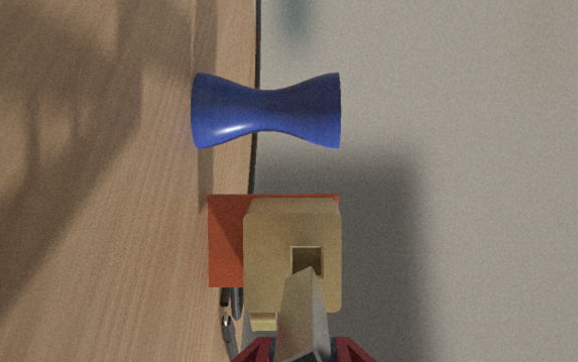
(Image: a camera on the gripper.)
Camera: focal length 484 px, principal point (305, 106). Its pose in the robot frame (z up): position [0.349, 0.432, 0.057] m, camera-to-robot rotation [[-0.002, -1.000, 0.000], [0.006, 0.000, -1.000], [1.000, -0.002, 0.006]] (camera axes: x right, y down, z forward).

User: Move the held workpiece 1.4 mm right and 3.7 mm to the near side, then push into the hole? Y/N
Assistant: No. Tilt the held workpiece's rear end 6.8° to the far side, pivoting on its leading end. Turn it 25.2° clockwise, as seen from its rear end. Then make that move, and guide it straight in.
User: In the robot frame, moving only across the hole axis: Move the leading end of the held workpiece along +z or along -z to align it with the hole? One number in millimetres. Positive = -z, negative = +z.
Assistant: -1.3
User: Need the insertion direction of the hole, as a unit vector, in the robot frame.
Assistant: [0.06, -1.00, 0.00]
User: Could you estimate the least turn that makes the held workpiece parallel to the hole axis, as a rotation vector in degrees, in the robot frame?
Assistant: [0, 0, 7]
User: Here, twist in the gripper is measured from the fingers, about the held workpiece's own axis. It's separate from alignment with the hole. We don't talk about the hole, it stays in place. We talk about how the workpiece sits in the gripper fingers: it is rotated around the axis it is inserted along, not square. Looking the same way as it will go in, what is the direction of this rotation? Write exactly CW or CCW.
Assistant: CCW
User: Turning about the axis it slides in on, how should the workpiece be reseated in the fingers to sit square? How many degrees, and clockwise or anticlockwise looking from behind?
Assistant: 25.1 degrees clockwise
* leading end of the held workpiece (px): (304, 286)
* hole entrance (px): (306, 262)
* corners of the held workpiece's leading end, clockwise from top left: (284, 278), (311, 265), (324, 293), (297, 307)
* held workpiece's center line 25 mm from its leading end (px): (304, 303)
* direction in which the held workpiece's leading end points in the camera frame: [0.00, 0.06, 1.00]
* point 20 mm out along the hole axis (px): (307, 278)
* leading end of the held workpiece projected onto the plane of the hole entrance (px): (304, 269)
